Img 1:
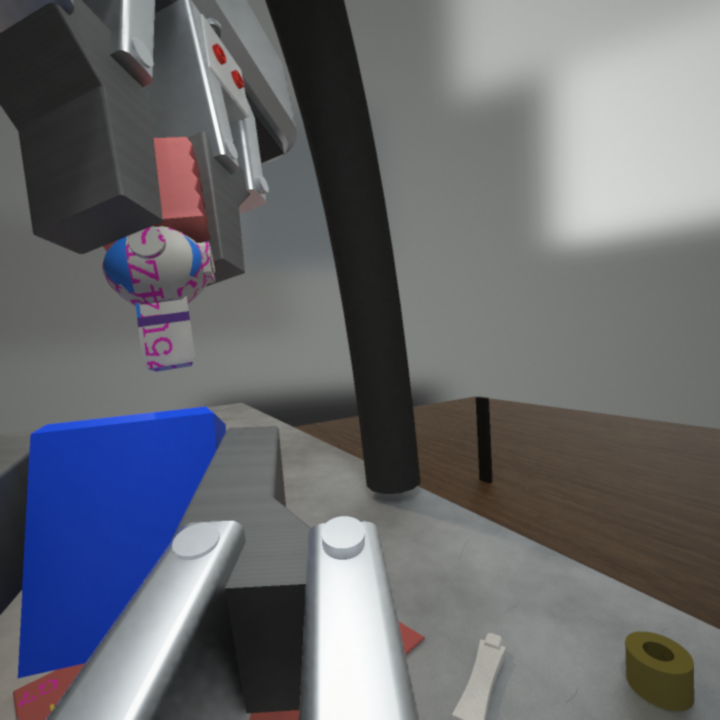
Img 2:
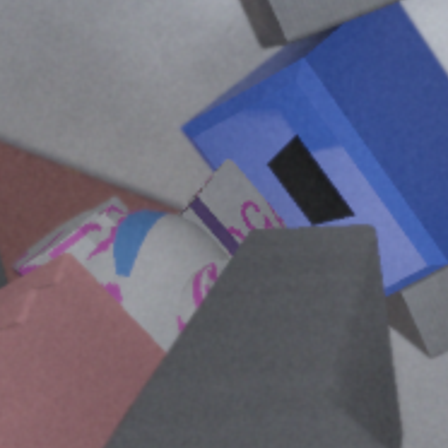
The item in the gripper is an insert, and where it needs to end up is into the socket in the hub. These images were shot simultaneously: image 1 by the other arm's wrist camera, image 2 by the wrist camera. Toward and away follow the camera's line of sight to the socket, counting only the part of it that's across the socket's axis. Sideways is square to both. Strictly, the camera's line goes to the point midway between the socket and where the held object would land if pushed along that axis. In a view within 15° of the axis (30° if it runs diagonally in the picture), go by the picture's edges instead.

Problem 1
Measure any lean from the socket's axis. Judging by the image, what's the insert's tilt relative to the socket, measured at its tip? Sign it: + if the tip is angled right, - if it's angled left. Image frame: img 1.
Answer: 5°
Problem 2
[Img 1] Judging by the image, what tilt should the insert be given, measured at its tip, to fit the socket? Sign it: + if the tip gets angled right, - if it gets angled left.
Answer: -5°
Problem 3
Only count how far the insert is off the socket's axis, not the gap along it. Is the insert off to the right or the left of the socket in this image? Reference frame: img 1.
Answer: The right
